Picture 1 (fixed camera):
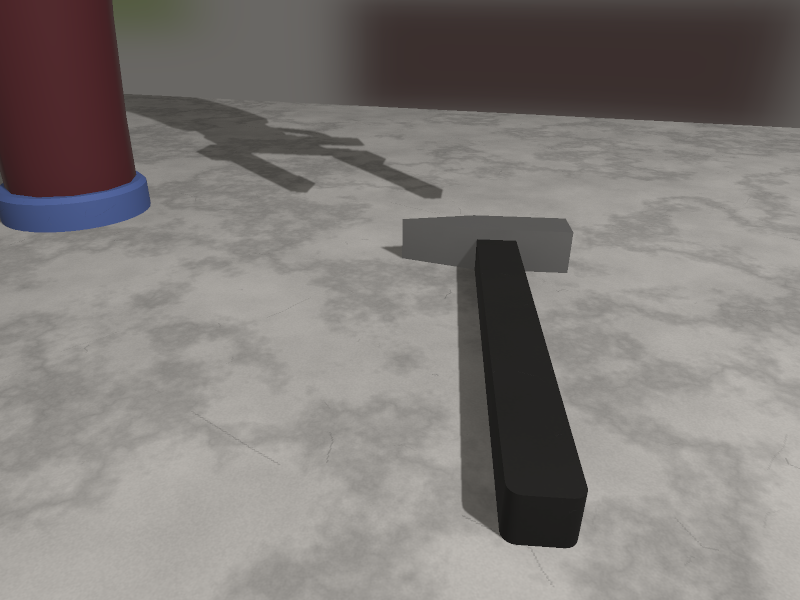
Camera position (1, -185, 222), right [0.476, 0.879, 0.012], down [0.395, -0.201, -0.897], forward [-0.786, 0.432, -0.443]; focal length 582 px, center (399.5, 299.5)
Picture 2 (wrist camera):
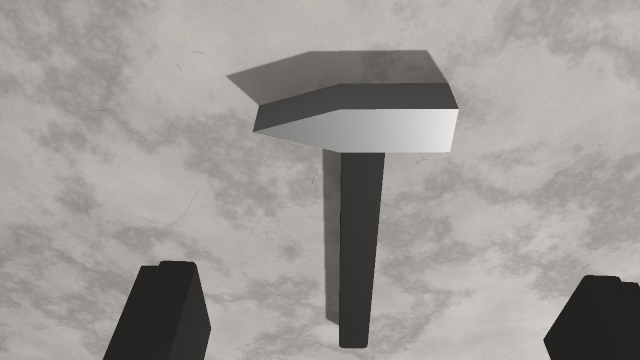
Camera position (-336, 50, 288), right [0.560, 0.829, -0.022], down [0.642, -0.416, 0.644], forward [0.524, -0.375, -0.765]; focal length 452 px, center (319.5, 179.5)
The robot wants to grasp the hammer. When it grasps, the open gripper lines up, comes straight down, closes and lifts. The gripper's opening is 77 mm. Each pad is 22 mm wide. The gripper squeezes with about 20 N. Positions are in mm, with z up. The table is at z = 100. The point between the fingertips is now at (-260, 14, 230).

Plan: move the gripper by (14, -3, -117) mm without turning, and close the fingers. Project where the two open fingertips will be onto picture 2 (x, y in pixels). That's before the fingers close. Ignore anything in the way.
(280, 88) and (458, 94)

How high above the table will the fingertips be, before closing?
13 mm

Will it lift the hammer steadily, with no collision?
No
